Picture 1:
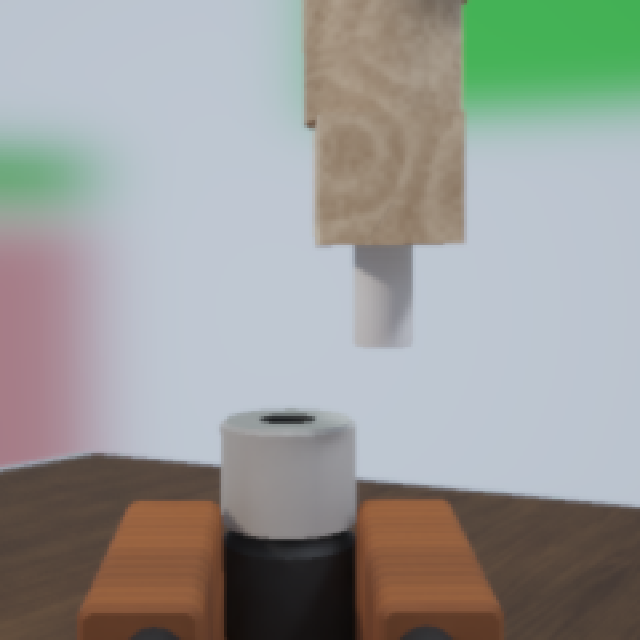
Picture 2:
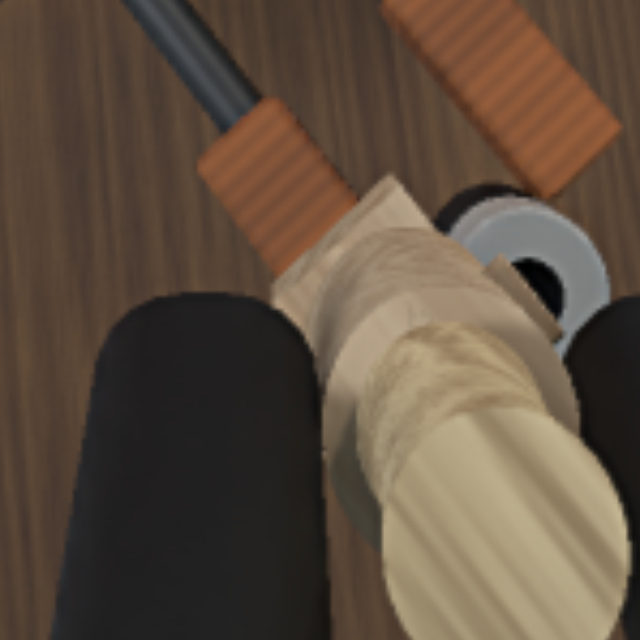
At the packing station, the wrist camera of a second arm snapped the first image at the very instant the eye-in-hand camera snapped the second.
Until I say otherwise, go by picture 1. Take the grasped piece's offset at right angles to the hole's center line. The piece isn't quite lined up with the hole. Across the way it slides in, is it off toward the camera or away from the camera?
toward
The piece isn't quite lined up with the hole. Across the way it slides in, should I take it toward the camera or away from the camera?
away
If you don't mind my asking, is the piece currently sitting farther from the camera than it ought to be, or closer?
closer
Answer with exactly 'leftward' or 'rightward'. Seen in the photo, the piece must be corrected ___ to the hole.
leftward
